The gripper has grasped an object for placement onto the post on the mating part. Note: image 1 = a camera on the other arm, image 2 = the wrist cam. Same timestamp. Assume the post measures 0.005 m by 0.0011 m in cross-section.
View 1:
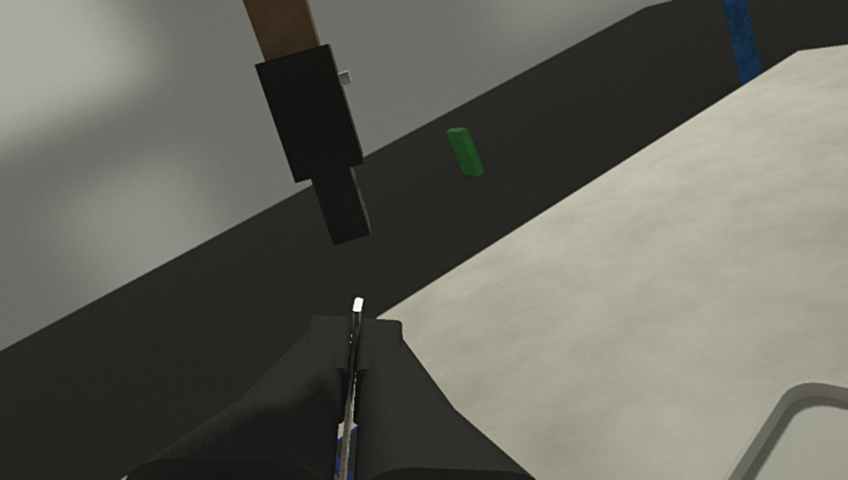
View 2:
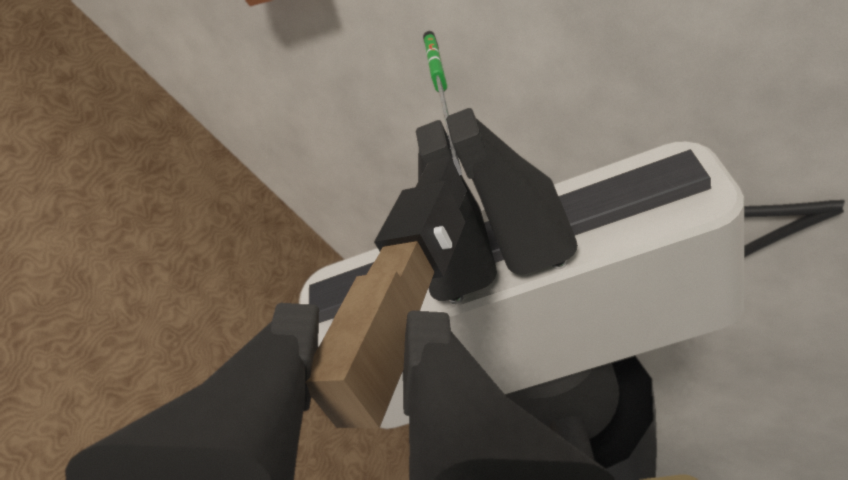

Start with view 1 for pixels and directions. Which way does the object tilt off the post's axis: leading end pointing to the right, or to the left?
right
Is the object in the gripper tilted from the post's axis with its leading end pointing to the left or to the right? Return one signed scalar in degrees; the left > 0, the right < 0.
-22
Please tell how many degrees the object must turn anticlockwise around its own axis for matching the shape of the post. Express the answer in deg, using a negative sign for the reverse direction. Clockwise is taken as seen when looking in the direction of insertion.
-6
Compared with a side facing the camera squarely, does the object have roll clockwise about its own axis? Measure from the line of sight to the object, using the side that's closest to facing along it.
yes
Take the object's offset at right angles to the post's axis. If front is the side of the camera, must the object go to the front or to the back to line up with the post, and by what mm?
To the front, 5 mm.
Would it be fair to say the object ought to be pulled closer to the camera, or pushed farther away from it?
pulled
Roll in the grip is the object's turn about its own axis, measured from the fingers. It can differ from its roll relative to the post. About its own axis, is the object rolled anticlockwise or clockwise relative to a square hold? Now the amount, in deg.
anticlockwise, 32°
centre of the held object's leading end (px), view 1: (352, 232)
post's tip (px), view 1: (358, 304)
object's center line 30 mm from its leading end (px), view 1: (296, 59)
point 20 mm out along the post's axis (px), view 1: (367, 193)
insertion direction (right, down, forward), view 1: [-0.11, 0.94, 0.32]
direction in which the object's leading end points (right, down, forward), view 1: [0.26, 0.91, 0.31]
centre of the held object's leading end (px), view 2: (447, 176)
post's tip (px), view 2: (457, 167)
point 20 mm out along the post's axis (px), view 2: (466, 207)
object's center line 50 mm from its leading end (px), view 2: (377, 326)
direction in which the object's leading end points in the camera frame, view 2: [0.29, -0.64, 0.71]
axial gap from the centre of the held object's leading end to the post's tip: 11 mm
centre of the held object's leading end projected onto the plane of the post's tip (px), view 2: (443, 155)
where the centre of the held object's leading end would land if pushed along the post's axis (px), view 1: (347, 292)
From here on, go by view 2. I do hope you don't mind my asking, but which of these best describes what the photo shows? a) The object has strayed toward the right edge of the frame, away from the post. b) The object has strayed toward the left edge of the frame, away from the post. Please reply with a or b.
b
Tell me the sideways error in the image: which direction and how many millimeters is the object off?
Left, 3 mm
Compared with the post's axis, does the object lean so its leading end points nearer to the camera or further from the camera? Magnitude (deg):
nearer, 3°
